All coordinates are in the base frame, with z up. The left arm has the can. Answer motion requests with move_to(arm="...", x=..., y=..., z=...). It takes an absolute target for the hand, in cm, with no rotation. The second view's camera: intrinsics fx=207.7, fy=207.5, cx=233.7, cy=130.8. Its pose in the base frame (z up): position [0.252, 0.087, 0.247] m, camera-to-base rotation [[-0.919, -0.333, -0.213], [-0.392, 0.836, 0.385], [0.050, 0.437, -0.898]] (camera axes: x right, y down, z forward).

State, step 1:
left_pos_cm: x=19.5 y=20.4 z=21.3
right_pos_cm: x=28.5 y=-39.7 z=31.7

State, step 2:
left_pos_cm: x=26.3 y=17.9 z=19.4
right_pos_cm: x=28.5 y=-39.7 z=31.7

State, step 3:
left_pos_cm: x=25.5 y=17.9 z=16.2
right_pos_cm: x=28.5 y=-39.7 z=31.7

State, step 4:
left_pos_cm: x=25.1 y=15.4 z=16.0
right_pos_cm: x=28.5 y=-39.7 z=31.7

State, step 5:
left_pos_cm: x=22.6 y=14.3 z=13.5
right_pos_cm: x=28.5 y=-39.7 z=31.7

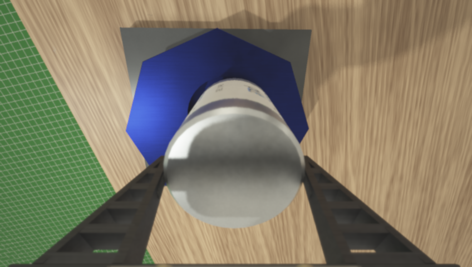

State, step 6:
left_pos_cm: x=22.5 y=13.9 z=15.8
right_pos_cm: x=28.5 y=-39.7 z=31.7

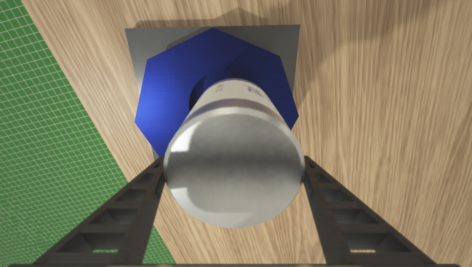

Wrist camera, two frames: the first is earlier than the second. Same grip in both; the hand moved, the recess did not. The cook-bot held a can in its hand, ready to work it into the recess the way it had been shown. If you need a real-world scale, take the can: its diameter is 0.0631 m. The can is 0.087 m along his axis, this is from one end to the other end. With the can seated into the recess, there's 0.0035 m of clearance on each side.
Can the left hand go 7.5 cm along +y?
move_to(arm="left", x=22.5, y=21.4, z=15.8)

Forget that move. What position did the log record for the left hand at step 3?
x=25.5 y=17.9 z=16.2
